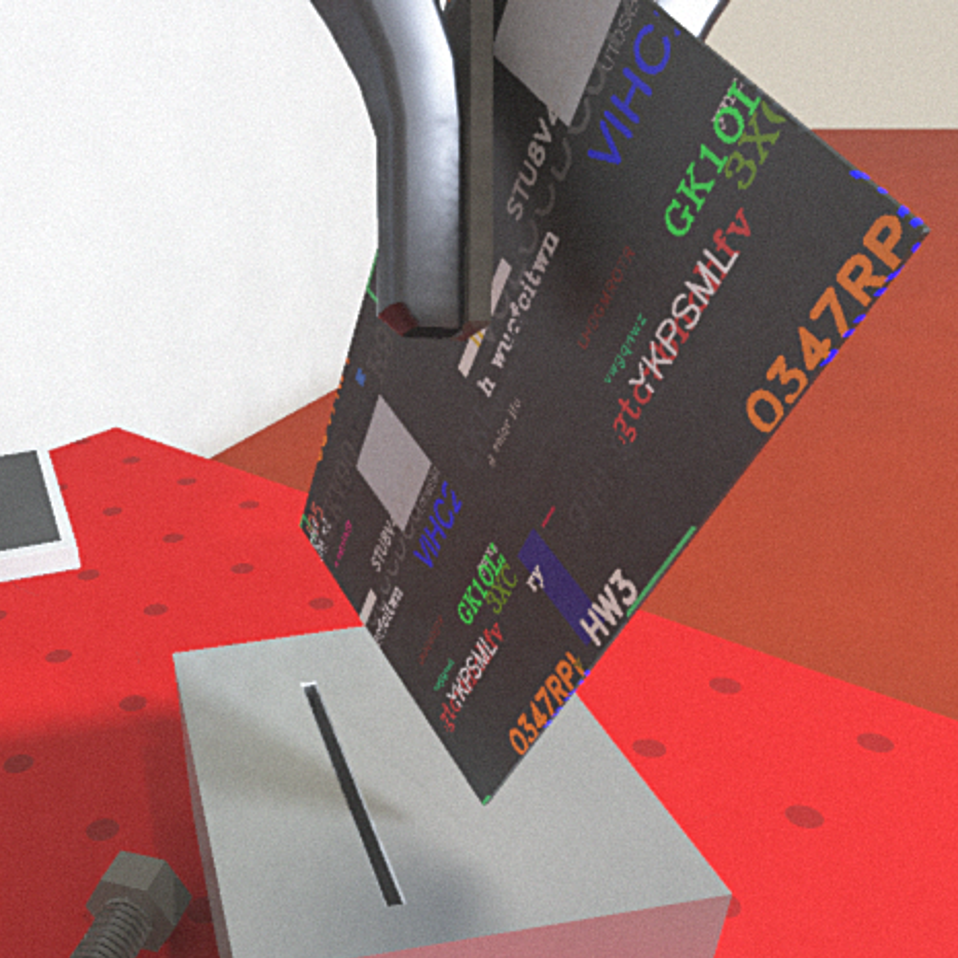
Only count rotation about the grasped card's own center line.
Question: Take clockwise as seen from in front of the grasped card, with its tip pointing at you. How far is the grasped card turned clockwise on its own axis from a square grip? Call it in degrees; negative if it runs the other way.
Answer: +19

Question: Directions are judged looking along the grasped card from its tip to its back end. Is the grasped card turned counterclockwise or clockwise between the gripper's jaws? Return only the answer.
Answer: Clockwise

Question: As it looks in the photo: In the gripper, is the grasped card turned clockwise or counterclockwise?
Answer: Counterclockwise
